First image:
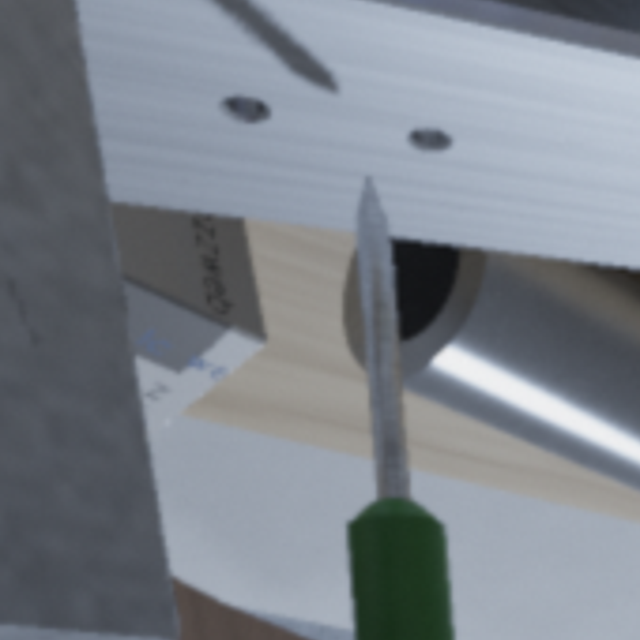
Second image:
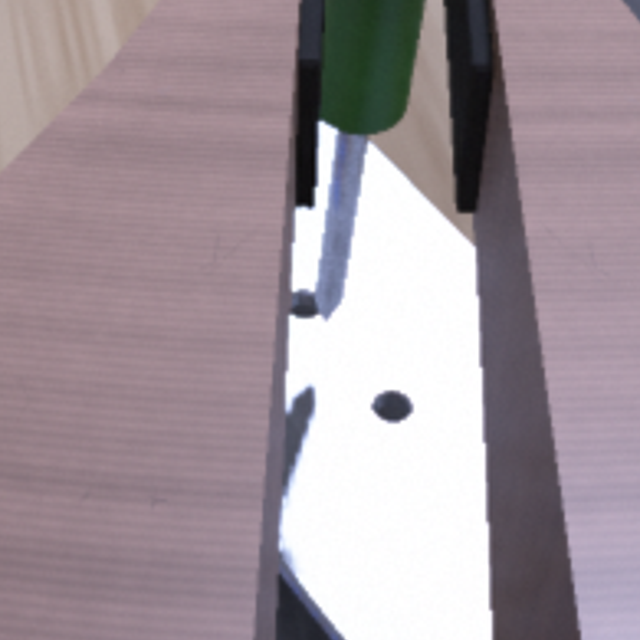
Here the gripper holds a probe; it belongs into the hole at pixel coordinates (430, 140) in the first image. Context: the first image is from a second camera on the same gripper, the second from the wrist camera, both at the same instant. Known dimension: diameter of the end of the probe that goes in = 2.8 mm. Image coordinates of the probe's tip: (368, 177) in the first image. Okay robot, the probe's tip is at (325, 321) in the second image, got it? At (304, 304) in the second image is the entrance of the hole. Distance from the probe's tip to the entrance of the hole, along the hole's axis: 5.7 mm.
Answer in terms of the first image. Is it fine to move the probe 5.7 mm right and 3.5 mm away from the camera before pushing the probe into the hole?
No. Tilt the probe's back end 3° right, pivoting on its tip. Then make that move, and slide it straight in.
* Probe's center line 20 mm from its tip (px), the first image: (385, 393)
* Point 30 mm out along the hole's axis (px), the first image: (472, 451)
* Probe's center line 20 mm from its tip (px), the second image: (344, 192)
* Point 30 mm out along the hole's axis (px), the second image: (316, 101)
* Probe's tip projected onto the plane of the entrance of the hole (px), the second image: (322, 354)
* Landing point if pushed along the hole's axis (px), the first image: (359, 116)
